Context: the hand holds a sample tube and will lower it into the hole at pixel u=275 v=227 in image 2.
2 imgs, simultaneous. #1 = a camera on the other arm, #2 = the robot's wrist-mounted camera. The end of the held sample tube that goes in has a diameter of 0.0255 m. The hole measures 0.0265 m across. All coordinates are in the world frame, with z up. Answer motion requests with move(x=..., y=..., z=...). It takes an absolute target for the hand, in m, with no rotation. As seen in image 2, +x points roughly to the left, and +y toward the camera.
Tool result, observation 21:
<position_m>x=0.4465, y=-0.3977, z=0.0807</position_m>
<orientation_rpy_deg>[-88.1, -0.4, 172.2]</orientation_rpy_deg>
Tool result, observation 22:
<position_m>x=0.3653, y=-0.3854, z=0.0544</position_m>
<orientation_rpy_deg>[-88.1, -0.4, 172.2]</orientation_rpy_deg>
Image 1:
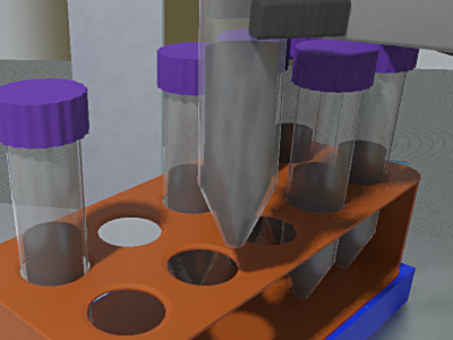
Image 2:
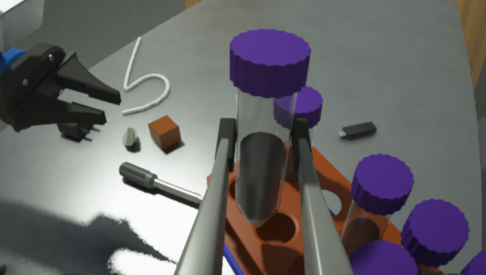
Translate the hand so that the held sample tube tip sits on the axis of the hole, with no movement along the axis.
move(x=0.3518, y=-0.3902, z=0.0544)
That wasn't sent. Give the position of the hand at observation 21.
x=0.4465, y=-0.3977, z=0.0807
